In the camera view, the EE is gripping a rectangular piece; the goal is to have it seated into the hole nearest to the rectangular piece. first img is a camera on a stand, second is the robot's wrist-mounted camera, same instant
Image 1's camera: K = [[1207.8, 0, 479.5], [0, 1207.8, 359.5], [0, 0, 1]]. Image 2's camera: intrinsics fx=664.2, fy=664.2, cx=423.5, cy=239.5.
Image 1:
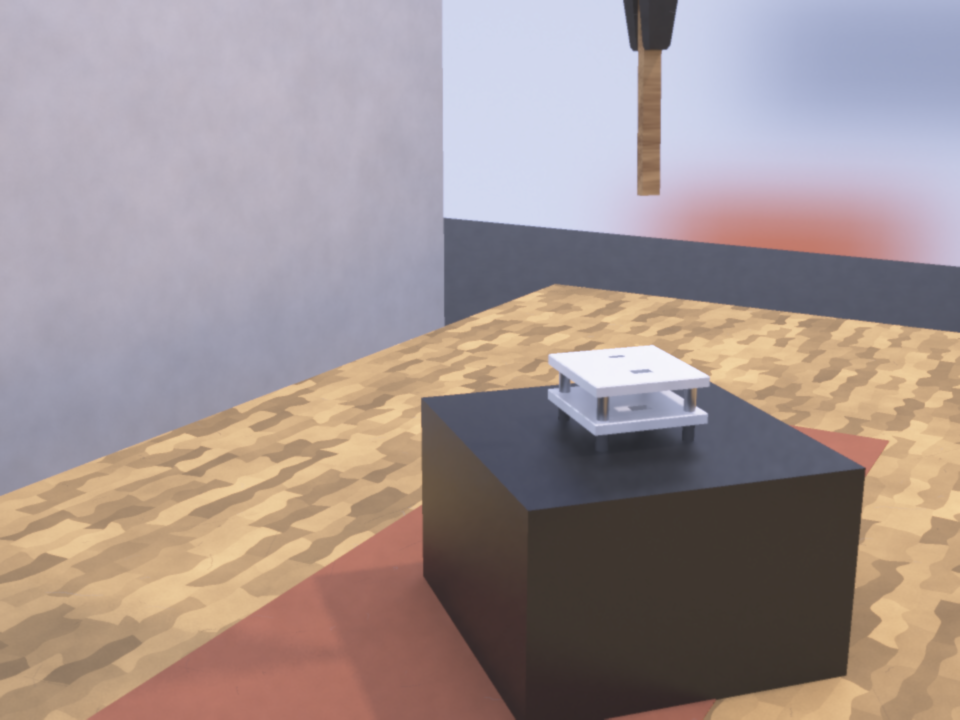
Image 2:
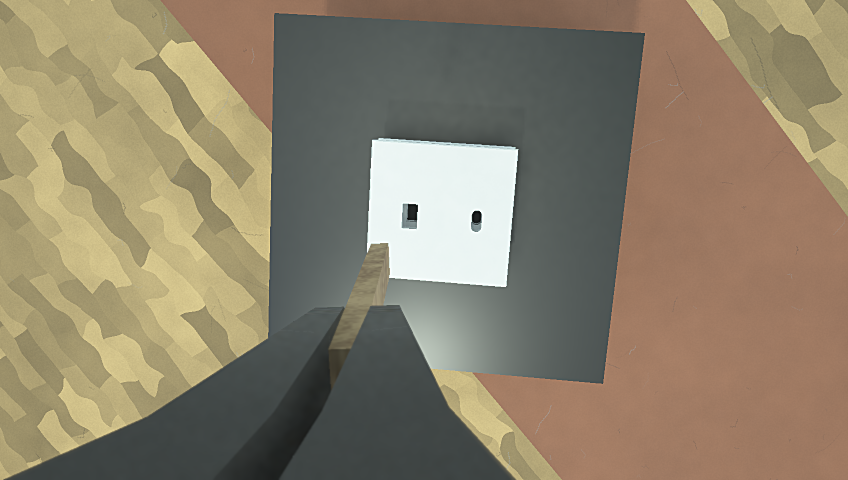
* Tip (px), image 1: (648, 195)
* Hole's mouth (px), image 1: (641, 371)
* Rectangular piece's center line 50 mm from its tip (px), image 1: (649, 64)
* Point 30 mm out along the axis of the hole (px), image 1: (643, 299)
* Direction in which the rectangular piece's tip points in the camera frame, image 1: [0.02, 0.98, 0.19]
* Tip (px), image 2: (380, 258)
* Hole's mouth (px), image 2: (409, 216)
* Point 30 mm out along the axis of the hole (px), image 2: (400, 230)
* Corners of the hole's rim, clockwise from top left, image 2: (402, 203), (418, 204), (416, 229), (401, 228)
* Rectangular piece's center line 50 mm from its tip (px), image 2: (362, 320)
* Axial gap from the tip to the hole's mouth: 71.9 mm
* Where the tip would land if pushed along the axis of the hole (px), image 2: (409, 216)
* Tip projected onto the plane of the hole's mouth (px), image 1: (641, 371)
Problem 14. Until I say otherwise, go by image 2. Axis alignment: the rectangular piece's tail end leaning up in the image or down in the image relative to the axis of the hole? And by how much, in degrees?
Down, 1°
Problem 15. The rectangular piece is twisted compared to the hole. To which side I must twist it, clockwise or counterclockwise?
Clockwise
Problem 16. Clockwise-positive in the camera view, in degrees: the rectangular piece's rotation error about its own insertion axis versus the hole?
-6°
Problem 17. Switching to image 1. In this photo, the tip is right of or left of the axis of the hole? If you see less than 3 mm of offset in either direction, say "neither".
neither
